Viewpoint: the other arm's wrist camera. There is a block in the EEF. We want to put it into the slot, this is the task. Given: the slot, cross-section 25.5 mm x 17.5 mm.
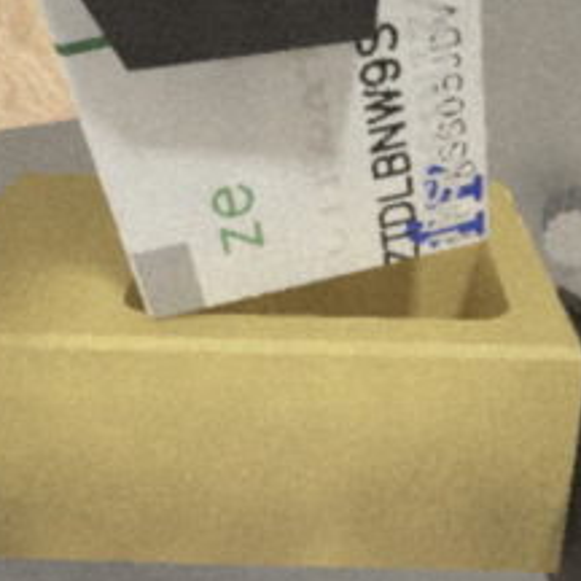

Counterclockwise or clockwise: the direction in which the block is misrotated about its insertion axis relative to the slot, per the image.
counterclockwise

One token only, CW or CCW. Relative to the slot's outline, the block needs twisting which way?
CW

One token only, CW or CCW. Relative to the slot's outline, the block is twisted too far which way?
CCW

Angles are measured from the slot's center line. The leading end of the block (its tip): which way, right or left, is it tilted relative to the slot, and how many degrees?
Right, 9°

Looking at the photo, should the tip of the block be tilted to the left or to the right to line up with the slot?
To the left.

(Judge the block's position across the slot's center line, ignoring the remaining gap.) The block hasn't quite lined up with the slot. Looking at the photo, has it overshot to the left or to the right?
It has overshot to the left.

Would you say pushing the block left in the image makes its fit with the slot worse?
Yes

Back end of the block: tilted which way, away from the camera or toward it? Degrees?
Toward the camera, 18°

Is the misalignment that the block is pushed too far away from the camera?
No

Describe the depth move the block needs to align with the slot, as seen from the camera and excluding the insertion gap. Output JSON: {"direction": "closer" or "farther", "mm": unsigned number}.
{"direction": "farther", "mm": 1.8}
